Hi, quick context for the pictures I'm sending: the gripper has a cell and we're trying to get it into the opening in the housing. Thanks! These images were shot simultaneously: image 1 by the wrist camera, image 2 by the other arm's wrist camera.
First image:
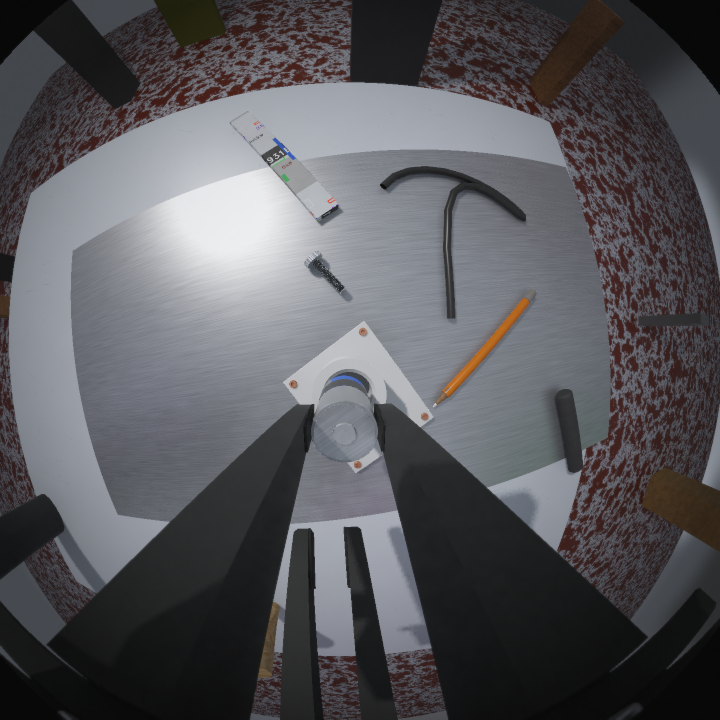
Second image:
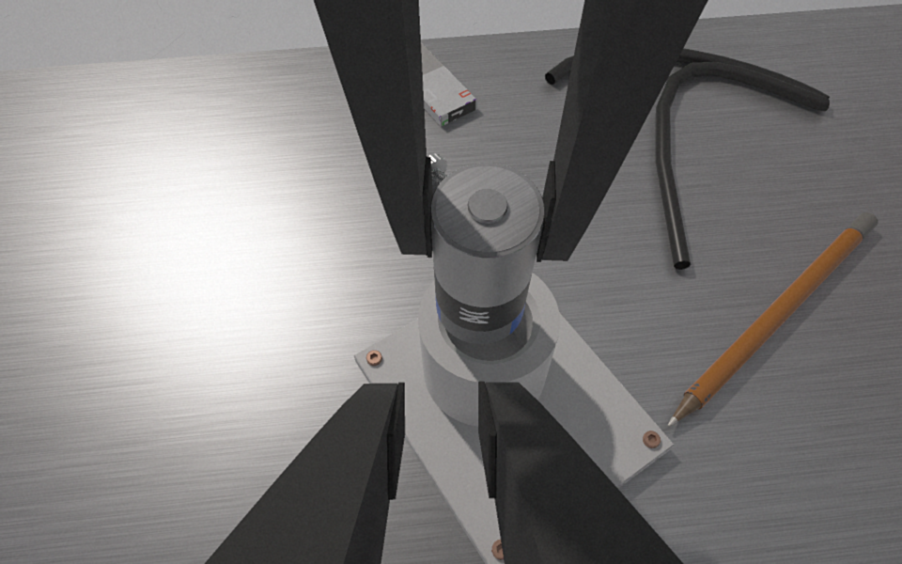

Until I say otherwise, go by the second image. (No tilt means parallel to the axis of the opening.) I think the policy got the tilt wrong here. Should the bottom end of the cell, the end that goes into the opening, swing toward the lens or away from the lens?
toward
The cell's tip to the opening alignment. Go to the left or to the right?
right
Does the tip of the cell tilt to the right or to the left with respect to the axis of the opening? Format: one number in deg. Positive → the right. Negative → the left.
0
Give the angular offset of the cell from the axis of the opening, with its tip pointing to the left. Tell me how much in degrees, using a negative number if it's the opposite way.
0
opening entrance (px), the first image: (349, 395)
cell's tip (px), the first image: (344, 398)
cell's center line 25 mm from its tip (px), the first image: (344, 412)
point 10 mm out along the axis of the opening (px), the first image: (349, 399)
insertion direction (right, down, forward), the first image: [-0.01, -0.06, 1.00]
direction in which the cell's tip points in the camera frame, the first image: [-0.02, -0.13, 0.99]
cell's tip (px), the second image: (480, 303)
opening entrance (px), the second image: (488, 317)
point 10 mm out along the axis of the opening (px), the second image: (490, 300)
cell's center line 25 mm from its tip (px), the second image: (483, 261)
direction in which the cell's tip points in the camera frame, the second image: [0.01, 0.47, 0.88]
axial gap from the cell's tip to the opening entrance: 8.2 mm
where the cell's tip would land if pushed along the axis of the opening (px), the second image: (479, 317)
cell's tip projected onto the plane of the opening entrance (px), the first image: (344, 395)
